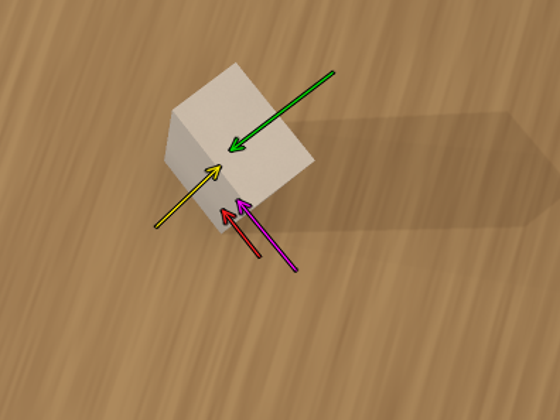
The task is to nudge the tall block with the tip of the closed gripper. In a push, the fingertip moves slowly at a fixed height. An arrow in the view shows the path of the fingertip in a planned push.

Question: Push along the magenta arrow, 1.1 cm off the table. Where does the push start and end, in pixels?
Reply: From (295, 270) to (238, 201)

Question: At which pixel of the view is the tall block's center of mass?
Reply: (227, 160)

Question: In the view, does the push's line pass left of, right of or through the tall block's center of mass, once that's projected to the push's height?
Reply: Through it

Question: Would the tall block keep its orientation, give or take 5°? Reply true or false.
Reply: true
